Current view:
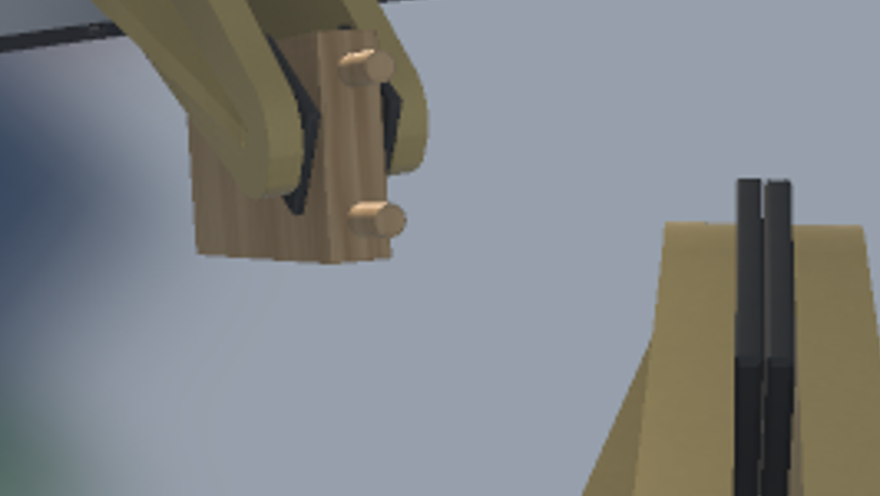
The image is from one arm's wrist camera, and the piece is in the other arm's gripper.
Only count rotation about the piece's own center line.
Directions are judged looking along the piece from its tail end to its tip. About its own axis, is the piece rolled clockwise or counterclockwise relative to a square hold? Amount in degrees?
counterclockwise, 5°
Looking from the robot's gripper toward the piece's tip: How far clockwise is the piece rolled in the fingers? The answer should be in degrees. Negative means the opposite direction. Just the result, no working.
-5
